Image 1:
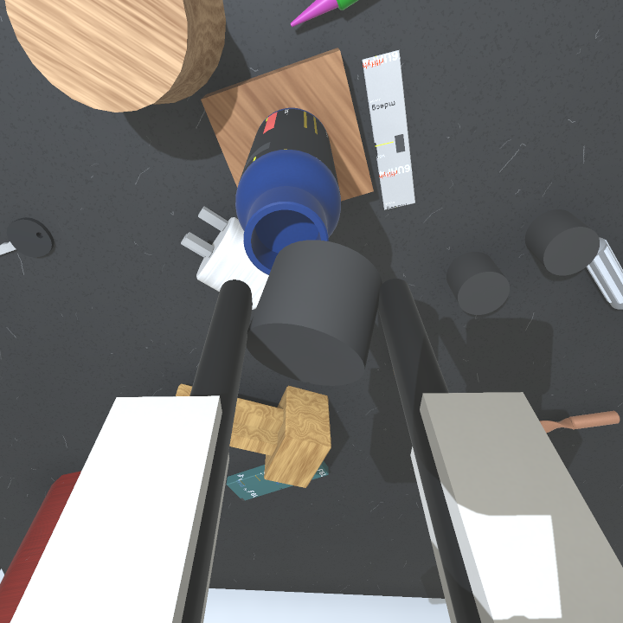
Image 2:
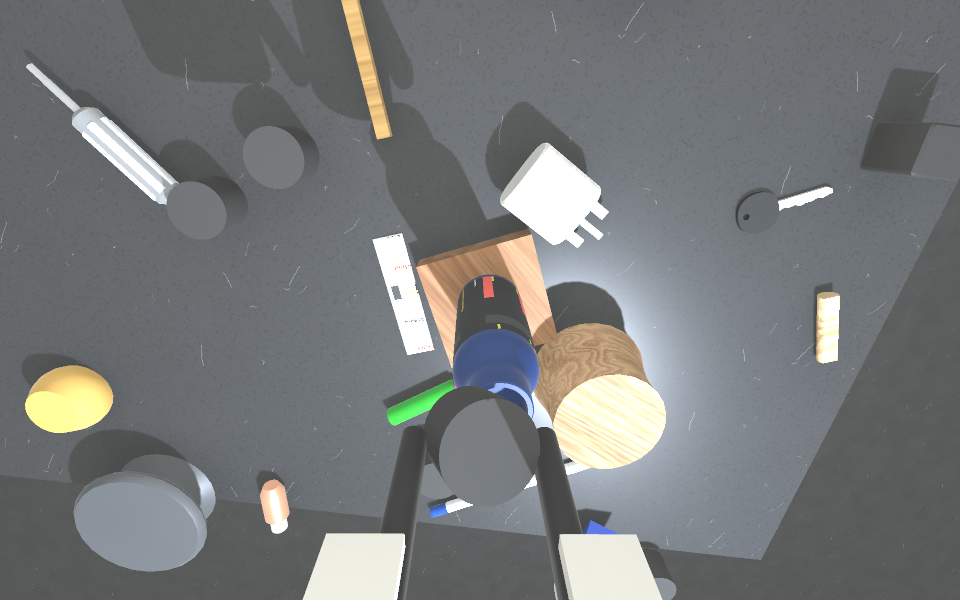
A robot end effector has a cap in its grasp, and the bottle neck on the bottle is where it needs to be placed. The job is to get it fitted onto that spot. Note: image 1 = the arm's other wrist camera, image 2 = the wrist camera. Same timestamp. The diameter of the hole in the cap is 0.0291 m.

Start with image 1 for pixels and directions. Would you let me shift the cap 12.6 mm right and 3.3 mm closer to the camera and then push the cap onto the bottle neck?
Not yet. That move goes the wrong way. Swing the cap's rear end 16° right and 23° closer to the camera, pivoting on its leading end. Move the cap 12.6 mm left and 3.3 mm closer to the camera. Then push it straight on.
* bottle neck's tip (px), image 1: [286, 243]
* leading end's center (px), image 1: [327, 277]
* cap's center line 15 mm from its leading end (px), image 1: [315, 319]
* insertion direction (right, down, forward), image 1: [-0.02, -0.56, 0.83]
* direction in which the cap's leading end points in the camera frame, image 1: [0.25, -0.81, 0.53]
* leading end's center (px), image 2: [467, 431]
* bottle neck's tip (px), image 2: [499, 411]
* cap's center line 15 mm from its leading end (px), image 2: [479, 441]
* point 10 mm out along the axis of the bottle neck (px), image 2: [501, 427]
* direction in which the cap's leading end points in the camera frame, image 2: [-0.29, 0.03, 0.96]
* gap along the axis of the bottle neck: 16.6 mm
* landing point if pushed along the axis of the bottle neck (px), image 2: [468, 404]
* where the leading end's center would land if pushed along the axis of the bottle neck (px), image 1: [325, 251]

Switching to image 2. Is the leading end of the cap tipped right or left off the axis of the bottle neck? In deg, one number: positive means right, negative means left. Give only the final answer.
-17

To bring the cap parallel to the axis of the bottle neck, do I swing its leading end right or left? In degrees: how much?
17° right
